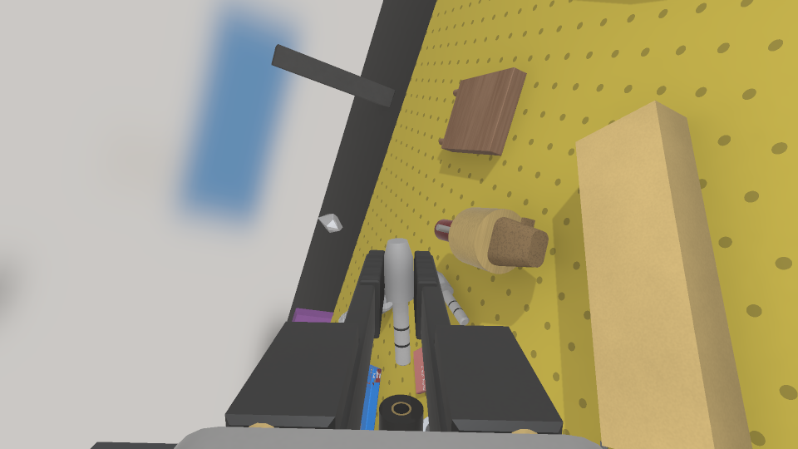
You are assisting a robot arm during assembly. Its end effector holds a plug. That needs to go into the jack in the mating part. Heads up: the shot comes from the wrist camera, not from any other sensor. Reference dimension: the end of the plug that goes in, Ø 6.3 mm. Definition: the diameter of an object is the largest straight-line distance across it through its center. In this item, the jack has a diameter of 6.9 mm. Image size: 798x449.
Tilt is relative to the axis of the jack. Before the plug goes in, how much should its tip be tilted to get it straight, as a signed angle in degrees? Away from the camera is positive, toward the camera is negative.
-2°
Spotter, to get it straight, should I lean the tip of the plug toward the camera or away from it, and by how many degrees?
Toward the camera, 2°
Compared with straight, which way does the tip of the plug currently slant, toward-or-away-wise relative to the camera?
Away from the camera
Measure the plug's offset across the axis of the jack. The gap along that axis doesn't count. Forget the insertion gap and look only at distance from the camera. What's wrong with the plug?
Too far from the camera.
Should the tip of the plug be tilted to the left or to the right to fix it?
The tip should be tilted to the left.
